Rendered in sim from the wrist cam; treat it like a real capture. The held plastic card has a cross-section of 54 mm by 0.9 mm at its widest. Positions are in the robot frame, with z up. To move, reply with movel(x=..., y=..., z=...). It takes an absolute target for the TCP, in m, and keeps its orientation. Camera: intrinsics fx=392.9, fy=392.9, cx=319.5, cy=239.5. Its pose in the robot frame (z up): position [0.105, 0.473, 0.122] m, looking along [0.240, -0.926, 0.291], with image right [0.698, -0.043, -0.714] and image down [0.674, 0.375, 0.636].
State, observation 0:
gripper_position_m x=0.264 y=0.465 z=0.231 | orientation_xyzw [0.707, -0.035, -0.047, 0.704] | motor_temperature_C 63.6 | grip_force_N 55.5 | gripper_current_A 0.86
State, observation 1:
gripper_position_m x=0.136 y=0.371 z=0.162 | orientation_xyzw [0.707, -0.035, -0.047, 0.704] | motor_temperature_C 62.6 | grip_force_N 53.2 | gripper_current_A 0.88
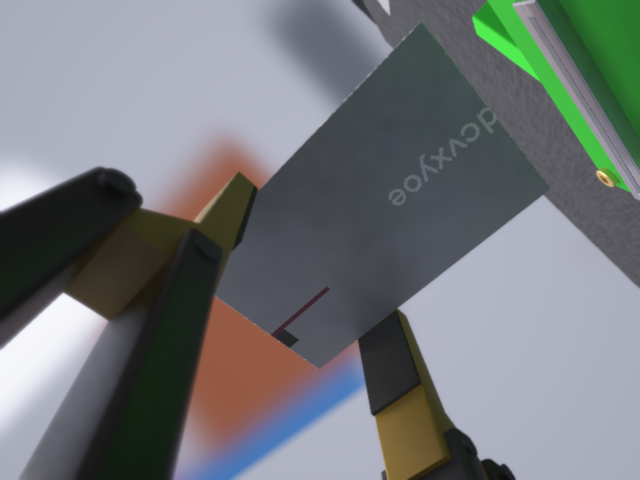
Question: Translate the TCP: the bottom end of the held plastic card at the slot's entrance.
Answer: movel(x=0.152, y=0.373, z=0.146)

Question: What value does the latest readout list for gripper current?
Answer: 0.88 A

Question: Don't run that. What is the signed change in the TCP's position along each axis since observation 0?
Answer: x=-0.128 y=-0.094 z=-0.069
